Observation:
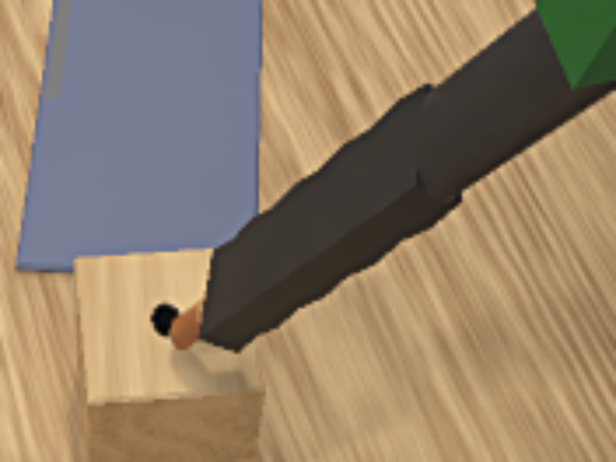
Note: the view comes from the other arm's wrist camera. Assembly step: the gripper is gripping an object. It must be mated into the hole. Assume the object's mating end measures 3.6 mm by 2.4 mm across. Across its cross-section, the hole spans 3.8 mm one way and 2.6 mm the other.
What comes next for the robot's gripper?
Swing the object's back end 25° to the left and 15° further from the camera, pivoting on its bottom. Roll it 12° anticlockwise, as seen from its back end. Shift the object 1.5 mm to the left and 3.2 mm further from the camera. Then push it straight in.

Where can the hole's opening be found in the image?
(166,320)

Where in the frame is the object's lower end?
(181,333)

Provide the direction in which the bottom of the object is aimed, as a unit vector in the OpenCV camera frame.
[-0.37, 0.25, 0.90]

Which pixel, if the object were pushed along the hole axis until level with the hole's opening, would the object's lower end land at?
(180,347)
